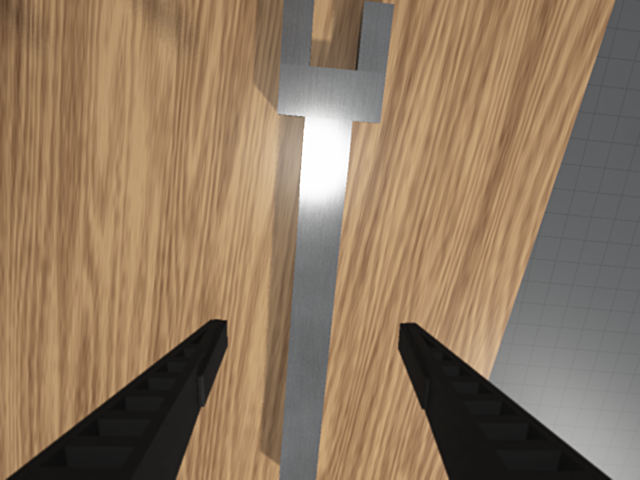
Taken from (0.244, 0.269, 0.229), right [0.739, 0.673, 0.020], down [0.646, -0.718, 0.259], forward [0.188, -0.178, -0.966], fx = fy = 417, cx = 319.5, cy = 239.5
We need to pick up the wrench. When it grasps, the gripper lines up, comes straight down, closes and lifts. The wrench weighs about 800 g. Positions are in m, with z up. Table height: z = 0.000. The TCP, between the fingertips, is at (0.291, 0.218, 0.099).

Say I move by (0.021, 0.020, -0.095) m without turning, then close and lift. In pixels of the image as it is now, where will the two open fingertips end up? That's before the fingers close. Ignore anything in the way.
(311, 251) and (414, 253)

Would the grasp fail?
Yes

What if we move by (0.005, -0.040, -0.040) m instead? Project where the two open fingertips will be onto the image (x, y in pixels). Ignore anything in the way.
(197, 357) and (327, 359)

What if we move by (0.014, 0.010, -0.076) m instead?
(290, 266) and (402, 269)

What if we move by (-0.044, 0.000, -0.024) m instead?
(150, 233) and (305, 236)

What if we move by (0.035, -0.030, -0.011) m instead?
(254, 423) and (401, 425)
